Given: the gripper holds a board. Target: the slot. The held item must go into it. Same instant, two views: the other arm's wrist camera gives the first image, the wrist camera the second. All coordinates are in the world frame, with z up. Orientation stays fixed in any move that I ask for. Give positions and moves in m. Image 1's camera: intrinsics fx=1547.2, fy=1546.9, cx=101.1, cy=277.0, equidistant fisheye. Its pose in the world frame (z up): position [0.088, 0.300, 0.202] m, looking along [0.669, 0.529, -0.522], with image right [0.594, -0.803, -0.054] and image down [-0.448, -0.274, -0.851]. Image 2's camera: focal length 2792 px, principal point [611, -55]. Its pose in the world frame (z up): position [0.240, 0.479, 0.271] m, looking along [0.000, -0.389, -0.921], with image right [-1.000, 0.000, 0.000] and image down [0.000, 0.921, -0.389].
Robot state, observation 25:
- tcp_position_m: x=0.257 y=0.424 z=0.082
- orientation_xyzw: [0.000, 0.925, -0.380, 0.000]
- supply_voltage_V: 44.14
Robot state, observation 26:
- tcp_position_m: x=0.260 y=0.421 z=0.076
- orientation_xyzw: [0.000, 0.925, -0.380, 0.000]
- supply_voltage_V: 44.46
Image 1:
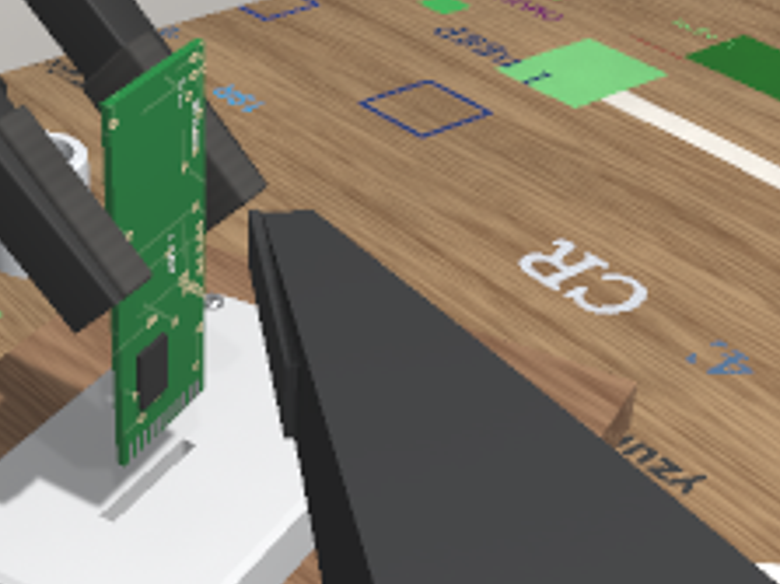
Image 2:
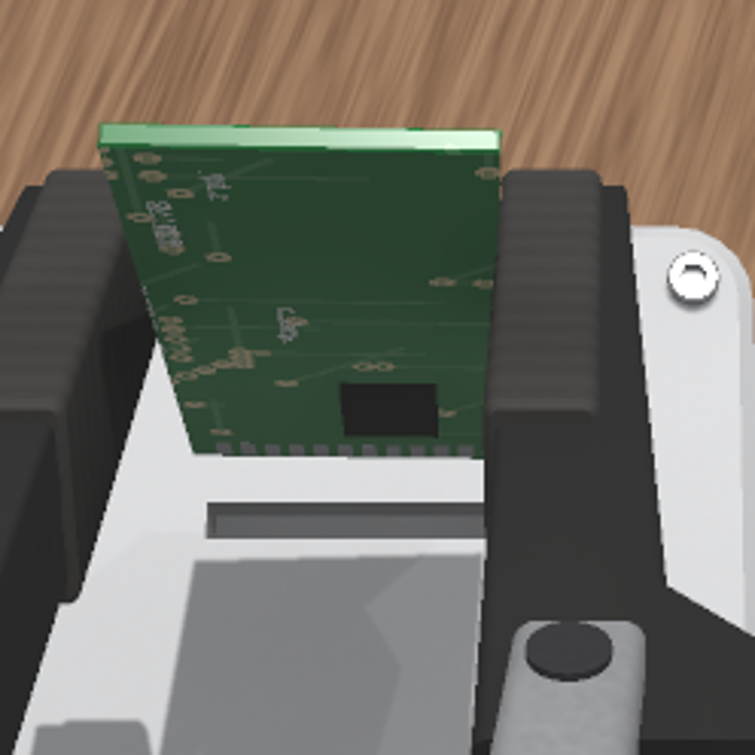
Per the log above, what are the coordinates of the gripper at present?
x=0.260 y=0.421 z=0.076
